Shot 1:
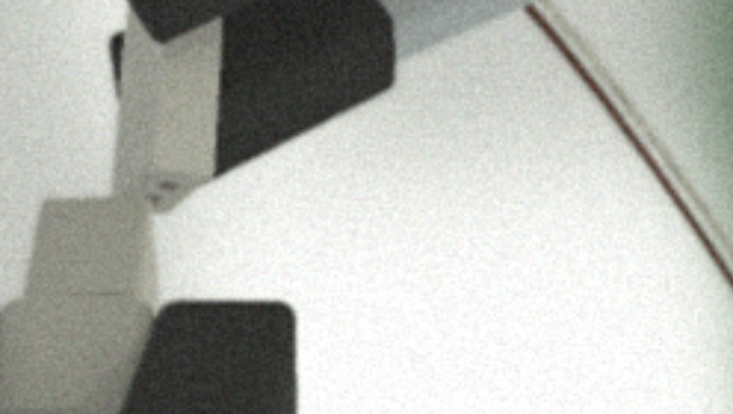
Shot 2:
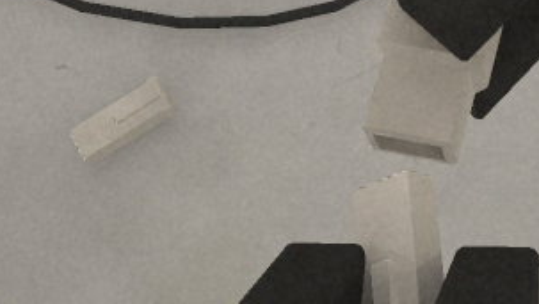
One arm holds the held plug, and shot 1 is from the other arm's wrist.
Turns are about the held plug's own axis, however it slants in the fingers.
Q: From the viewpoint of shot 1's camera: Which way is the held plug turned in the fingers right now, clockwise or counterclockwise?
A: clockwise
